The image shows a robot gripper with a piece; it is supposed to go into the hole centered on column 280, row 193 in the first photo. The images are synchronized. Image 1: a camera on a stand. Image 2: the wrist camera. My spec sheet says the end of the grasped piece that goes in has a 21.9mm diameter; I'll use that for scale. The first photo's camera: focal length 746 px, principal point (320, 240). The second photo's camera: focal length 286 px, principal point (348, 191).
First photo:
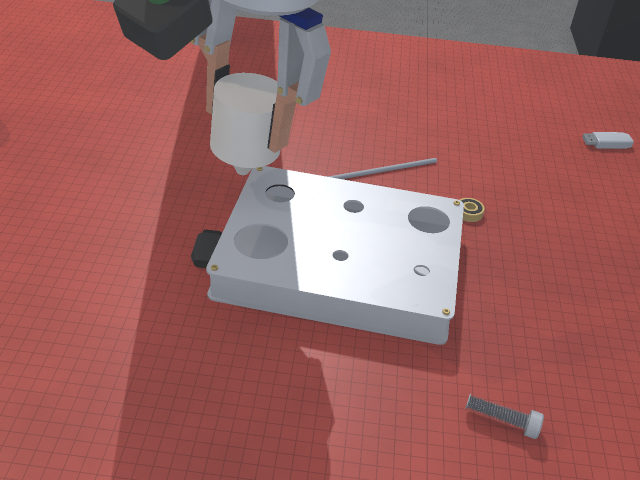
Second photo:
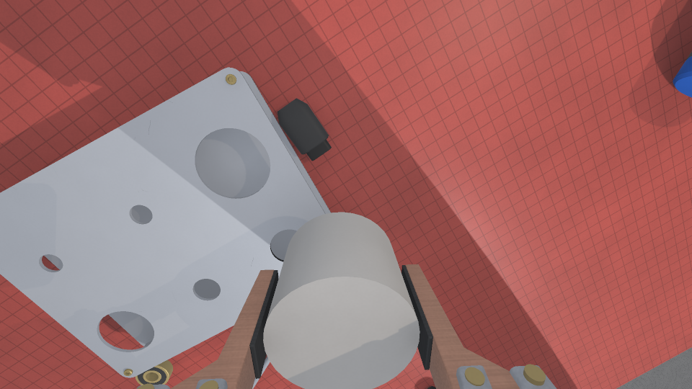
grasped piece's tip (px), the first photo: (242, 171)
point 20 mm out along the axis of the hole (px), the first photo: (281, 171)
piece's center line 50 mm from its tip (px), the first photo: (248, 115)
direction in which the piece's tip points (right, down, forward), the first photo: [-0.16, 0.72, 0.67]
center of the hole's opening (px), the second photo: (289, 246)
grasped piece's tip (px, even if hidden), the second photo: (339, 236)
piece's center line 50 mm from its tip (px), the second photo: (341, 300)
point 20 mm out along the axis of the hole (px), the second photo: (287, 265)
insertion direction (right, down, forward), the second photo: [-0.13, -0.32, 0.94]
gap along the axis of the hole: 11.1 mm
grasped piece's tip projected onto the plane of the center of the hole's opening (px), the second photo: (337, 227)
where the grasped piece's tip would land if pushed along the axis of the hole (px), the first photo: (242, 183)

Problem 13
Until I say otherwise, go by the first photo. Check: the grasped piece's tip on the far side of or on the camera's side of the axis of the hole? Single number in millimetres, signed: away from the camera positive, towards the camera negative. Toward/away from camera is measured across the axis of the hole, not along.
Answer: 10.9

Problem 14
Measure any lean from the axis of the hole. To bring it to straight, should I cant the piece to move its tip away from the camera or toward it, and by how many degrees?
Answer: Tip toward the camera, 2°

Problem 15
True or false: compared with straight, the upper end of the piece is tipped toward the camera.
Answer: True

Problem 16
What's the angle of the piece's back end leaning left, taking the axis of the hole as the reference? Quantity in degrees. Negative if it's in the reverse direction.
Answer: -5

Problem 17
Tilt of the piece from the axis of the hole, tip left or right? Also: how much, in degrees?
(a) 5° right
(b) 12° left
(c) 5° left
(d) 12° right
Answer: c

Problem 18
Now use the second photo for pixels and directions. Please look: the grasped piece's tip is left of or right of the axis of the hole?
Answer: right

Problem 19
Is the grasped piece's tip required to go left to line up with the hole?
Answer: yes
